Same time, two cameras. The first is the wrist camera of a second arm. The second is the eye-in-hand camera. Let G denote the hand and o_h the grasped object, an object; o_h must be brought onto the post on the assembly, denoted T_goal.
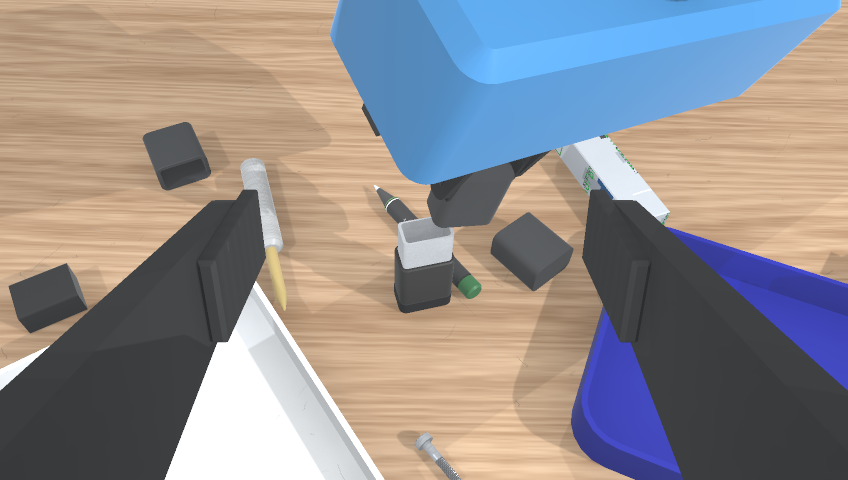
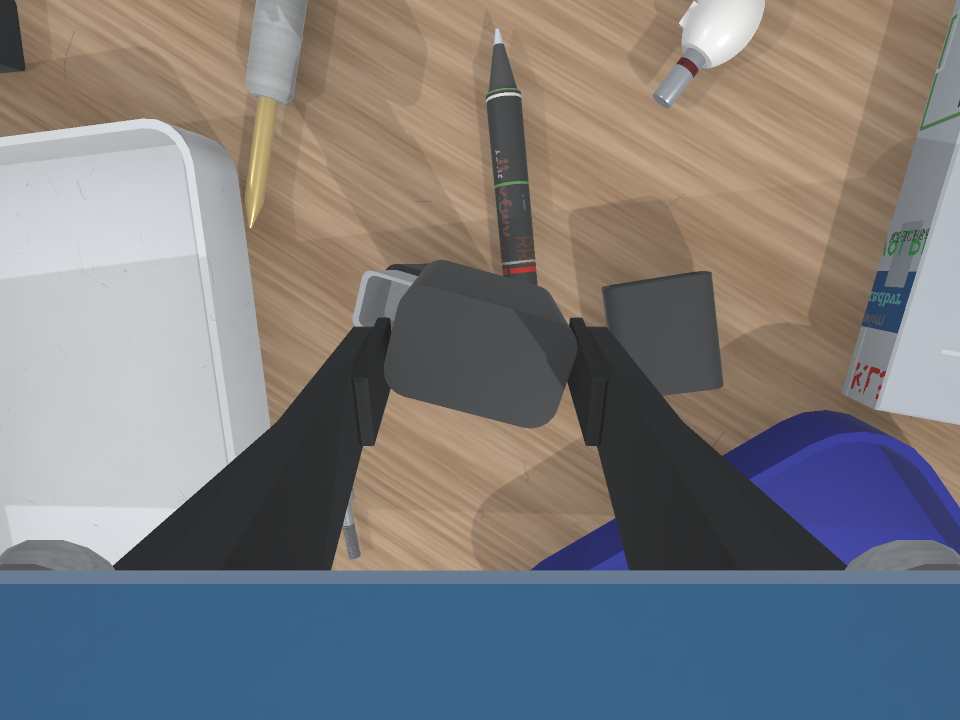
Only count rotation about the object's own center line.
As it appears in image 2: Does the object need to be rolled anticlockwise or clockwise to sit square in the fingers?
Anticlockwise

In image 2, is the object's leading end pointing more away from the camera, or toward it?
Away

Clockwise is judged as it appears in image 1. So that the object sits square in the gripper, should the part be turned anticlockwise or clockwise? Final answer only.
Anticlockwise
